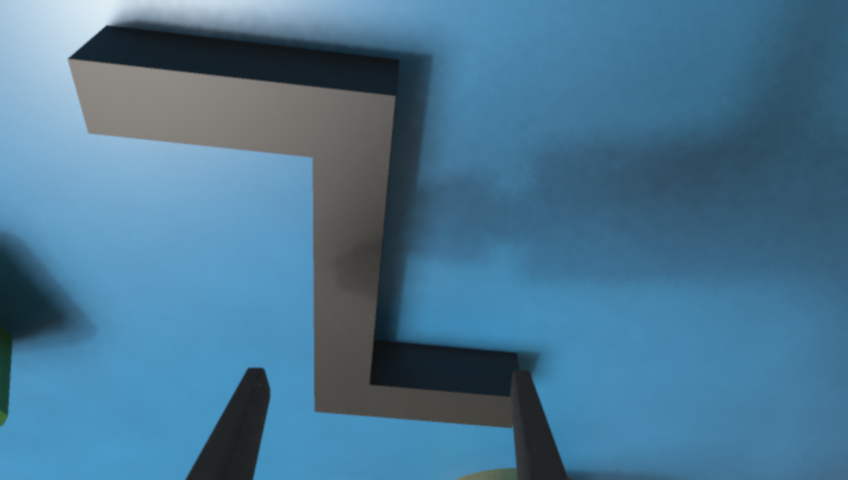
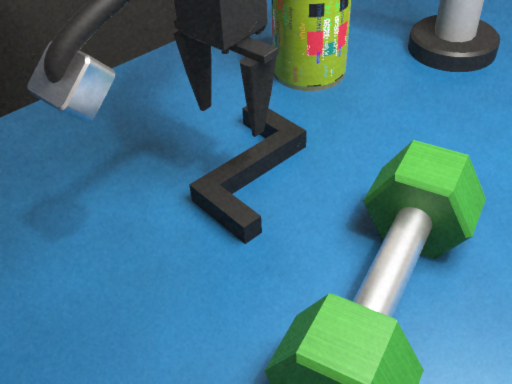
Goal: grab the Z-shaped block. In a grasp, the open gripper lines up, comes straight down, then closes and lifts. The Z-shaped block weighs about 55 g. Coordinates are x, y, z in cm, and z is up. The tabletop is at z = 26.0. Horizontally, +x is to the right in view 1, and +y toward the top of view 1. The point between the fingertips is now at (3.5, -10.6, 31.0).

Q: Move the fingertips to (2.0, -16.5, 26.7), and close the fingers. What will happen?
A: A finger hits the Z-shaped block on the way in.

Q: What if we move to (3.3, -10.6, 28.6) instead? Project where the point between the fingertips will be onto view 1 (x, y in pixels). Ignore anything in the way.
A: (390, 299)
